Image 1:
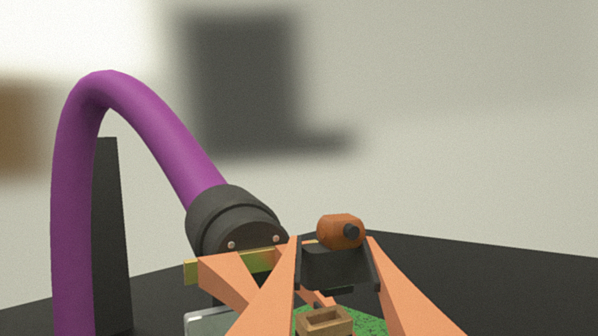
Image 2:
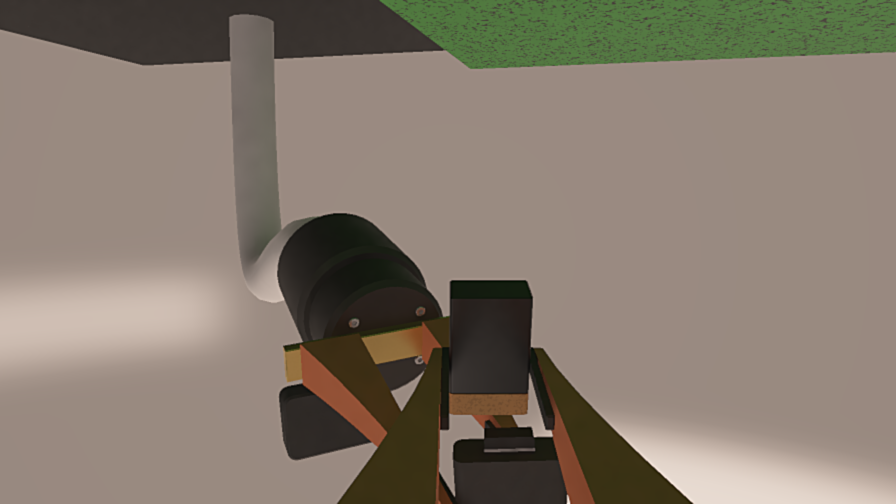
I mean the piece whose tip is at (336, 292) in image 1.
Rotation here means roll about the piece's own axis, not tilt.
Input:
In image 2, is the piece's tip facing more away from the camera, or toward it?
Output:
Toward

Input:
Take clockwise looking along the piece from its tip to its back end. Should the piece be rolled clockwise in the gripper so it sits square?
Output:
No

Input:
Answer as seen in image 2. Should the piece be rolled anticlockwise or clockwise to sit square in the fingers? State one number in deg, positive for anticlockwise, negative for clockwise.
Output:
27
